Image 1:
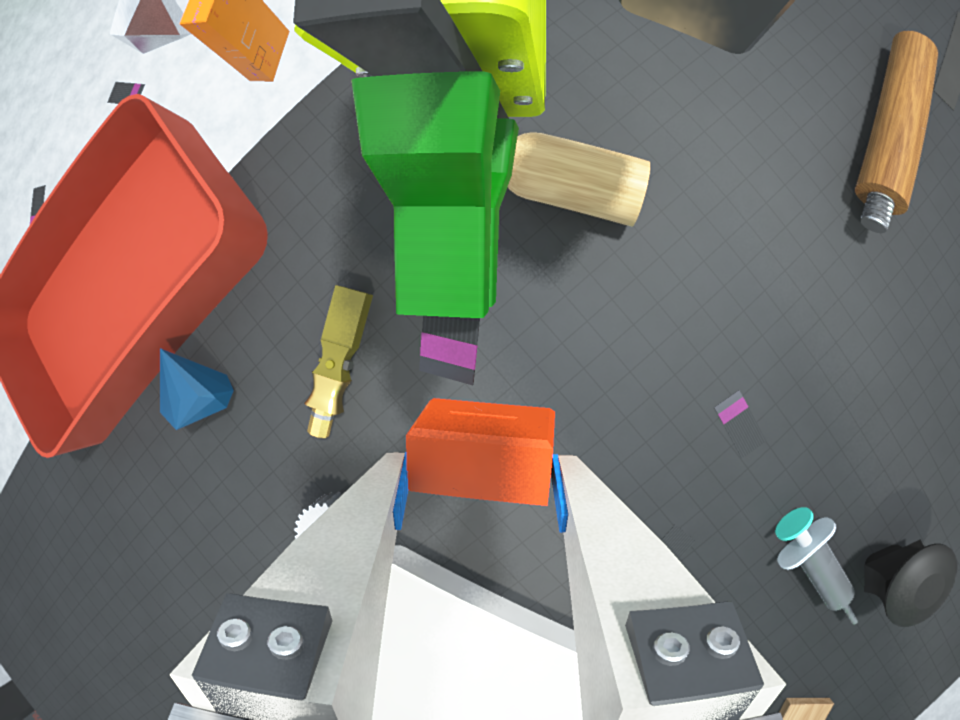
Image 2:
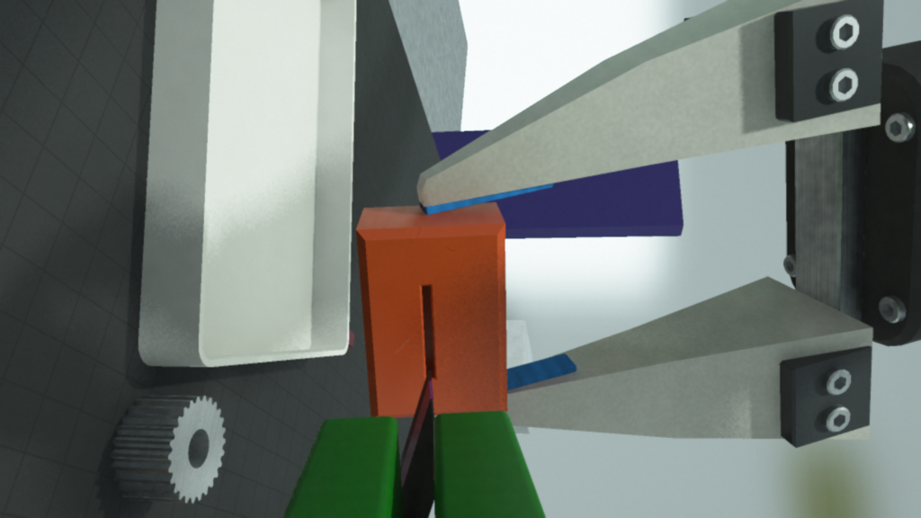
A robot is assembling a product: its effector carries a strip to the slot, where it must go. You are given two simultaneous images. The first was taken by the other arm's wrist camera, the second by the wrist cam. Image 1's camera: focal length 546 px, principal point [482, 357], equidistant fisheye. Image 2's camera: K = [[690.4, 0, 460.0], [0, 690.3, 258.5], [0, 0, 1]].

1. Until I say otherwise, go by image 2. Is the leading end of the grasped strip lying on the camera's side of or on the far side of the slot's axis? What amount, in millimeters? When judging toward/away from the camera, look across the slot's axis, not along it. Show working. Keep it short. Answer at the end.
Image 2: leading end at [415, 415], slot at [428, 333]
Image 1: leading end at [445, 377], slot at [483, 415]
Let g be the gap along the axis, d the offset away from image 2's camera, and s the offset to the right in image 2
s ≈ -1.9 mm
In image 2 it looks 12.4 mm out along the axis: 0.4 g + 0.92 d + 0.02 s = 12.4
In image 1 it looks 8.9 mm out along the axis: 0.93 g + 0.07 d - 0.36 s = 8.9
Solving: g = 8.1 mm, d = 10.0 mm
Answer: 10.0 mm to the far side

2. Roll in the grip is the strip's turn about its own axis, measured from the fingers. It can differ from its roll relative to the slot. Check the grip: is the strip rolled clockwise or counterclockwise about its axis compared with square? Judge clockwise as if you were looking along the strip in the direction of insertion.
Clockwise

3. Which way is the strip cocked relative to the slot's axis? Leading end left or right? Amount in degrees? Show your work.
Leading end at [415, 415]
20 mm back along its center line: [418, 487]
If it were straight, that would be at [414, 496]
The difference has a component of 4.0 px right
At about 7.92 px/mm, that's 4.0 / 7.92 = 0.5 mm
Its back end leans asin(0.5 / 20) = 1° that way, so its leading end points left
Answer: 1° left

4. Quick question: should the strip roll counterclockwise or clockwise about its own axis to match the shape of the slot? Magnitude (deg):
19° counterclockwise

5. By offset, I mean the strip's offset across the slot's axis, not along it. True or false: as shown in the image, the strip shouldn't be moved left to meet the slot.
True

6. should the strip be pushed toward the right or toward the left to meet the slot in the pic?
toward the right

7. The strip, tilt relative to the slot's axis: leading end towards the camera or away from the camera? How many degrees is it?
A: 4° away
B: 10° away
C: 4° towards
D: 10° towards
A

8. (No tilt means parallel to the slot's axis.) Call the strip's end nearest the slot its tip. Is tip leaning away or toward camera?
away

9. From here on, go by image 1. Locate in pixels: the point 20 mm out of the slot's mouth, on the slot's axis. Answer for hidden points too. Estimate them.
[486, 335]

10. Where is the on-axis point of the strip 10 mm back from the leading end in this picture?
[448, 338]

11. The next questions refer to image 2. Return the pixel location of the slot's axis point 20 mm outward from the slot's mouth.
[429, 394]

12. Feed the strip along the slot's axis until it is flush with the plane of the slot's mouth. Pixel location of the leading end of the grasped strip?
[416, 389]

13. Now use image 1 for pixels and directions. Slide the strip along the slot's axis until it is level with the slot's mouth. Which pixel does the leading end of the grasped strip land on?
[445, 408]

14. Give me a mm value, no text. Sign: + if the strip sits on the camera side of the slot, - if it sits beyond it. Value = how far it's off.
-4.0
